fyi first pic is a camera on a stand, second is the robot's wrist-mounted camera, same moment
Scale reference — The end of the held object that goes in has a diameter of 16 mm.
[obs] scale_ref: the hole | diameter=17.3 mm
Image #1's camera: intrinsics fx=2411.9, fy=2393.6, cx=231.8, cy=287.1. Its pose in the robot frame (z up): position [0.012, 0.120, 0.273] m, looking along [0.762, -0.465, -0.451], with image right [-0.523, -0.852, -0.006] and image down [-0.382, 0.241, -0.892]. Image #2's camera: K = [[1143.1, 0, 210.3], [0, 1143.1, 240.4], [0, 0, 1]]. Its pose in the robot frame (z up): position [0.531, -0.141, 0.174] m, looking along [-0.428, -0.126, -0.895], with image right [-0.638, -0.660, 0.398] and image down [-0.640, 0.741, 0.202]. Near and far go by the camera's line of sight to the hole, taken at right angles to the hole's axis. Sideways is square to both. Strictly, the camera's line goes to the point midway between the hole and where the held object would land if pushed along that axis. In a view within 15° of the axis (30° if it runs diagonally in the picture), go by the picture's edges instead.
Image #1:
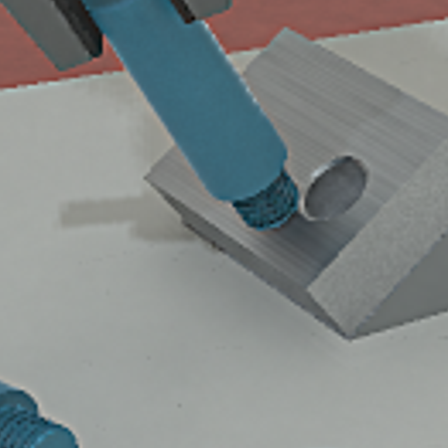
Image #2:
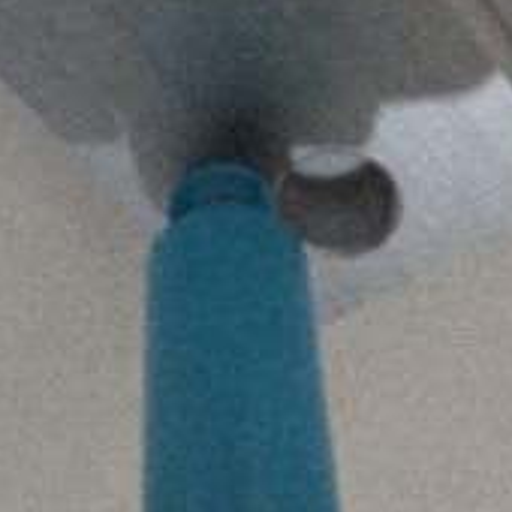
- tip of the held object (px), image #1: (272, 206)
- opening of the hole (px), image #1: (332, 188)
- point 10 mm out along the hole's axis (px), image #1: (312, 164)
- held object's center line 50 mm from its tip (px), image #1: (182, 70)
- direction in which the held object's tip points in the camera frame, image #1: [0.42, 0.61, 0.67]
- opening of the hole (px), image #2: (335, 207)
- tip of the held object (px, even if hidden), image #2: (222, 206)
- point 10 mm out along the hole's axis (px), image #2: (335, 249)
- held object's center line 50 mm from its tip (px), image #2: (238, 467)
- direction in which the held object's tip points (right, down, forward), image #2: [-0.03, -0.60, 0.80]
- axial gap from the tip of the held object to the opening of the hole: 1.4 mm
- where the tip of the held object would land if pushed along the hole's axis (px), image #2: (223, 200)
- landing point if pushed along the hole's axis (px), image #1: (275, 210)
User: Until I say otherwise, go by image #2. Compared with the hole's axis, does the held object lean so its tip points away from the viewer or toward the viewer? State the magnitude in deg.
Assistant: away, 1°
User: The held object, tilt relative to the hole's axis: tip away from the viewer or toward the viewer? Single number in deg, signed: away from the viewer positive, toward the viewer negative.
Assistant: 1
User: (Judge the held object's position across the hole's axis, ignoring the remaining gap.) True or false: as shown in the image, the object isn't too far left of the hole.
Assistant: False
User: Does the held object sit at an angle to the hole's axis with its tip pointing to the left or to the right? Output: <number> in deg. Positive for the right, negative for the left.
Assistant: -6
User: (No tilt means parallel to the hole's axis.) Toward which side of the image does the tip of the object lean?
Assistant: Left
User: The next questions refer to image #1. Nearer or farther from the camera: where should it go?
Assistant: nearer
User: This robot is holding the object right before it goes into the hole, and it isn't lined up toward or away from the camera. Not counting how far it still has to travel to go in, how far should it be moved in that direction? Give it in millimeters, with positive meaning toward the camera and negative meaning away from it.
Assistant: +8.1 mm
